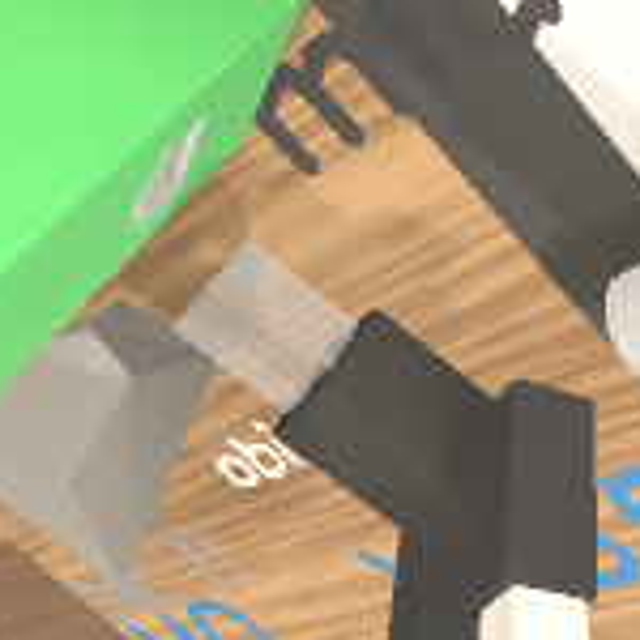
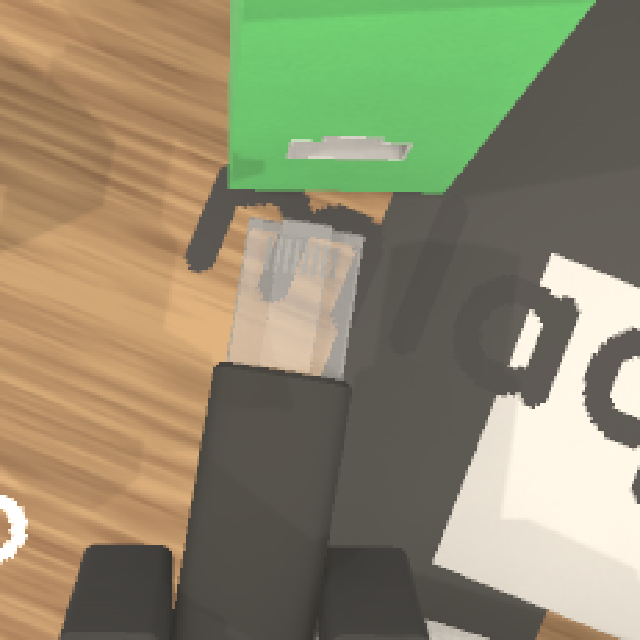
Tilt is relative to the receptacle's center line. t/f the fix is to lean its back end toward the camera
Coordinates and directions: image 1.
true

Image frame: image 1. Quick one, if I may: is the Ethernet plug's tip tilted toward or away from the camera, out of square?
Toward

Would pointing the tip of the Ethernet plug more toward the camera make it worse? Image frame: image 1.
Yes

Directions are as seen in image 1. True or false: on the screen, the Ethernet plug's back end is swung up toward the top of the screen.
False

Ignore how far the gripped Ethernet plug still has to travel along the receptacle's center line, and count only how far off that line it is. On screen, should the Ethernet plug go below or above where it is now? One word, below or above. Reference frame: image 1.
above

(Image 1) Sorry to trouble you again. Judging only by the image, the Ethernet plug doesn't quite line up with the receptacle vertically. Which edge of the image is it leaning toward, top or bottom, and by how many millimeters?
Bottom, 7.4 mm

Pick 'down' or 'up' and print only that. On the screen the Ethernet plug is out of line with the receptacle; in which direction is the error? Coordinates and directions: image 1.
down
